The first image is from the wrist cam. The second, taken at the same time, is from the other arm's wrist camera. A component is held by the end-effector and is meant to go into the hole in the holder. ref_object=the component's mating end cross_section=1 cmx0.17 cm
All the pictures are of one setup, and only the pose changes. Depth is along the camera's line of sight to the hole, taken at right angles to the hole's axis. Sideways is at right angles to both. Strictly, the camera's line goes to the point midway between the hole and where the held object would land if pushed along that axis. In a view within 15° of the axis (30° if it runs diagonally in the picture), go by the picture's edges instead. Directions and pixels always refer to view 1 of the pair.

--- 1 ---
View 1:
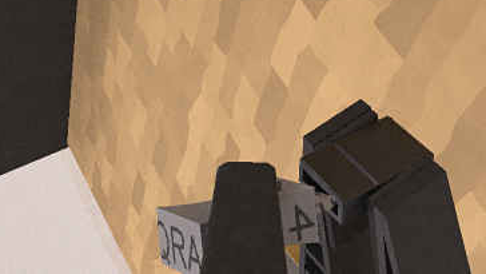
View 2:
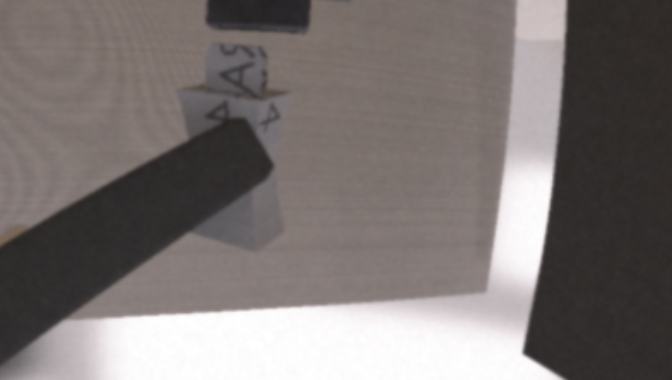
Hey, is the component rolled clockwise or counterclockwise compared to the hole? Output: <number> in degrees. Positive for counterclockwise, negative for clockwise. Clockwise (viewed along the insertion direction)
28
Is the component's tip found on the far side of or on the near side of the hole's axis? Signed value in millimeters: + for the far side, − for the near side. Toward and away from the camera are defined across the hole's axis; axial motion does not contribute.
-3.9
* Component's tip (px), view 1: (321, 196)

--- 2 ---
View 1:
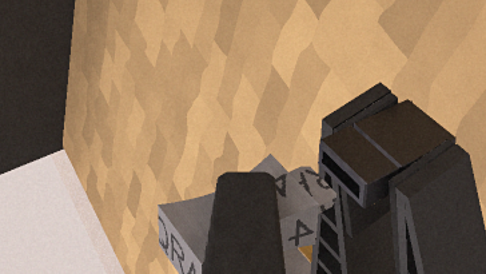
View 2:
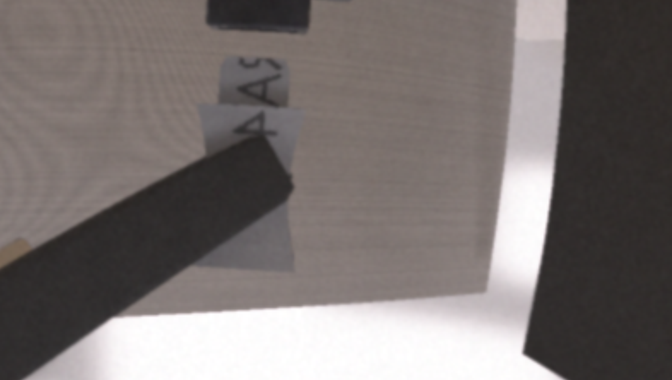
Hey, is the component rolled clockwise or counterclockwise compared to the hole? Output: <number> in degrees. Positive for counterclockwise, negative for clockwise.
0
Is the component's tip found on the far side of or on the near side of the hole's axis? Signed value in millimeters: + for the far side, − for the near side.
0.0
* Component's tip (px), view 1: (322, 182)

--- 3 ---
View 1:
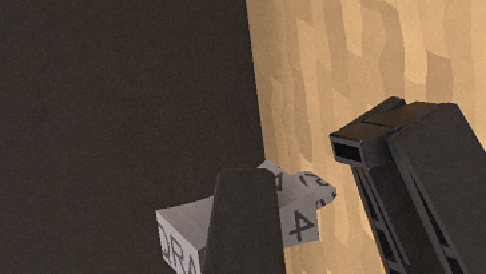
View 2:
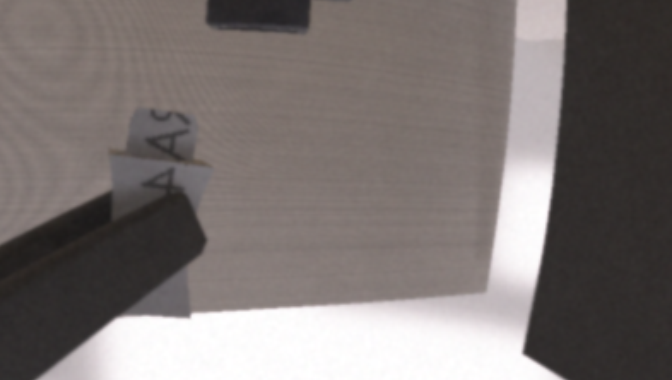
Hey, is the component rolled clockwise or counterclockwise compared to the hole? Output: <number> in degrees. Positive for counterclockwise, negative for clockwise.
-18
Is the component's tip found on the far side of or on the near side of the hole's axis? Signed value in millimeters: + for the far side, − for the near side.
-12.1
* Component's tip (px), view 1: (322, 182)

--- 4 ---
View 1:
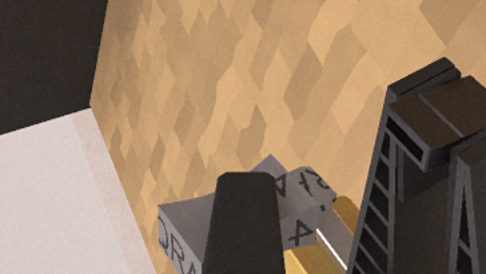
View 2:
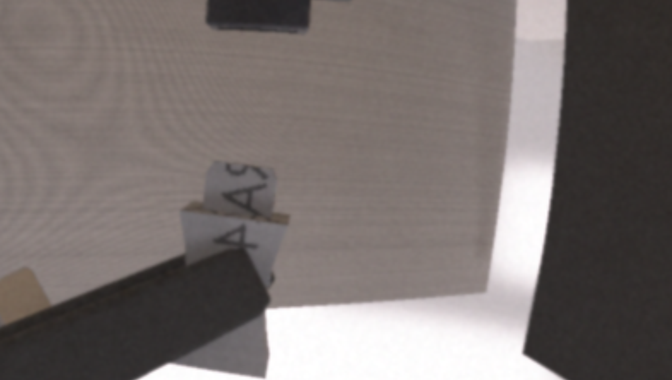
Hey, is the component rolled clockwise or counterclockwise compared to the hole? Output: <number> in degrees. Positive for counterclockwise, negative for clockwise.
3
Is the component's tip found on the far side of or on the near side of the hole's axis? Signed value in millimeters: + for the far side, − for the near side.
1.4
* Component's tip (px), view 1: (322, 182)

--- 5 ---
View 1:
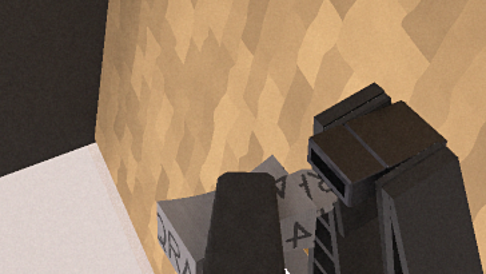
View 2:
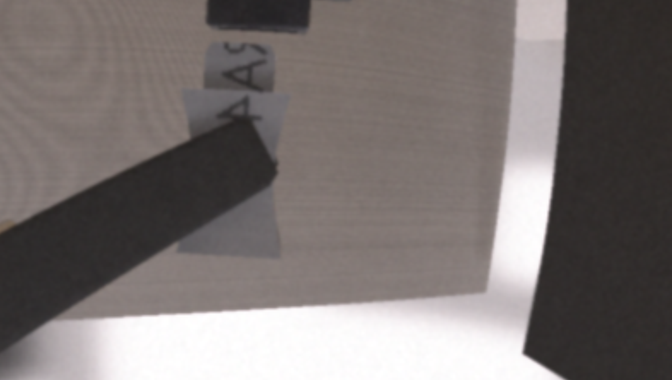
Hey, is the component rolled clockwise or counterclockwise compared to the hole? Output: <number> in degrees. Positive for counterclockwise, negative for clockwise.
0
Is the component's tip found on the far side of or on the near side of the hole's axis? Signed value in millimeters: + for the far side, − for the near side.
-1.0
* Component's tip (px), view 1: (324, 185)
